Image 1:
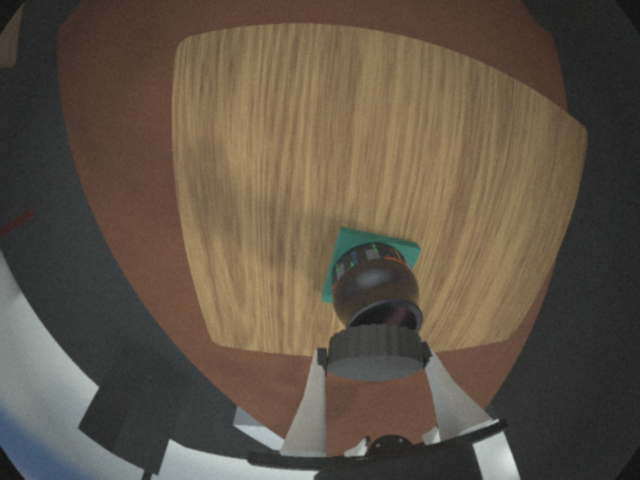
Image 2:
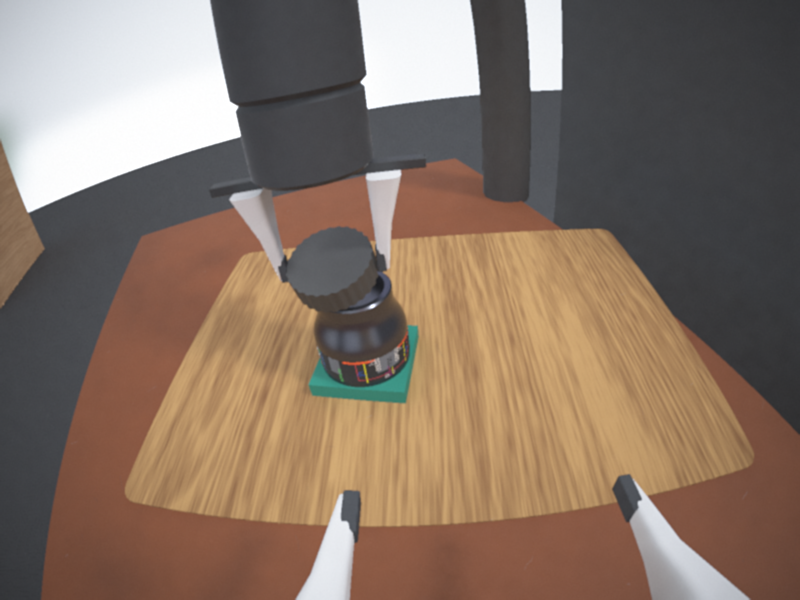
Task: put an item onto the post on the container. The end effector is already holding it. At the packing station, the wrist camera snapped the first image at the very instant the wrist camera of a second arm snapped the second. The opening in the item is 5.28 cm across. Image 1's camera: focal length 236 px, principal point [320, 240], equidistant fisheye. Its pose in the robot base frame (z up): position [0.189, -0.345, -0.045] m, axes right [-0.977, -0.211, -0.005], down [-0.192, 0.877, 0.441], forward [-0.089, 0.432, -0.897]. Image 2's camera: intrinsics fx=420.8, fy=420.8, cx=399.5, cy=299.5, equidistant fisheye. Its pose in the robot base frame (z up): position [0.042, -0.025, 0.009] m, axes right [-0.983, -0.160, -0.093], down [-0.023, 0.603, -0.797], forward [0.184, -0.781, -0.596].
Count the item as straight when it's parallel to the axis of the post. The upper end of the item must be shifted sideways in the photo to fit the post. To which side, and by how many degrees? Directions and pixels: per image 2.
Right, 9°
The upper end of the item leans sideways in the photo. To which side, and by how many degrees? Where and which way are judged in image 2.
Left, 9°
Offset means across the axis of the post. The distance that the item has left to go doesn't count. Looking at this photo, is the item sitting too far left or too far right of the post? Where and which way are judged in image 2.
It's sitting too far left.
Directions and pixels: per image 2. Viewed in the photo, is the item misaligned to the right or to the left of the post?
Left
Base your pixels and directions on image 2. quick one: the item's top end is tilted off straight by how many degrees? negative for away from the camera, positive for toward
+16°
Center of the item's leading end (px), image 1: [375, 344]
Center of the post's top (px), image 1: [385, 330]
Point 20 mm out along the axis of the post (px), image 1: [392, 354]
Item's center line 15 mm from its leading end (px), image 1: [374, 367]
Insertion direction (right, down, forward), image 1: [0.00, -0.44, 0.90]
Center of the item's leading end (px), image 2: [336, 276]
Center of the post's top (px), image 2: [352, 287]
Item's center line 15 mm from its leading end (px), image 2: [329, 261]
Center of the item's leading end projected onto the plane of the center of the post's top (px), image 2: [339, 289]
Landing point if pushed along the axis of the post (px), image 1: [372, 331]
